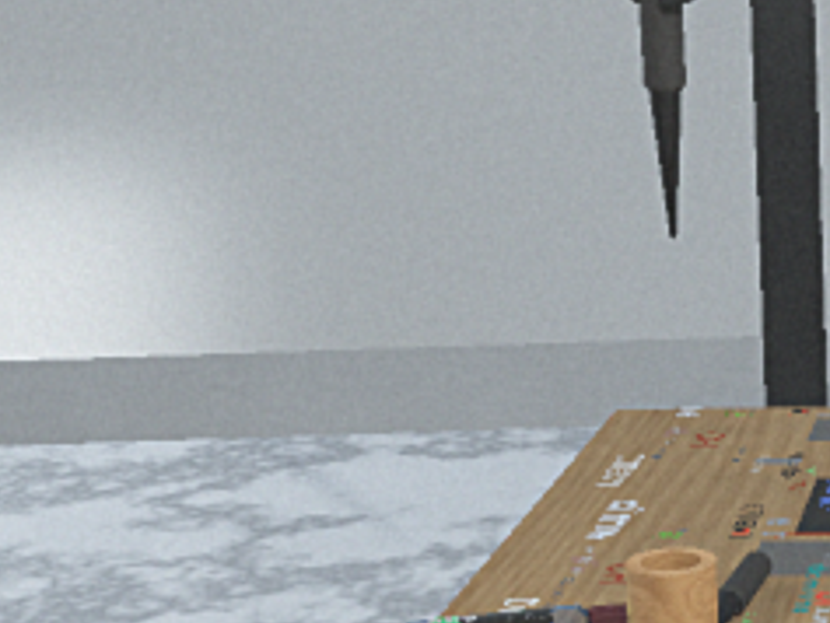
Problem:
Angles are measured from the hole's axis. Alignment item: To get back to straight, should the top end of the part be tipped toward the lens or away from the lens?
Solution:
The top end should be tipped 8° away from the lens.
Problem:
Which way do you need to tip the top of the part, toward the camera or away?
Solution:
away
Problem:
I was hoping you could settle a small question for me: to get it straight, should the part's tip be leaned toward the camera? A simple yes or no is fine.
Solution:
Yes
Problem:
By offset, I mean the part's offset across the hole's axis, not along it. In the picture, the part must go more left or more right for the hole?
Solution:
More left
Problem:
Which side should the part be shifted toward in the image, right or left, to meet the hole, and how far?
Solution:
Left, 3.9 mm
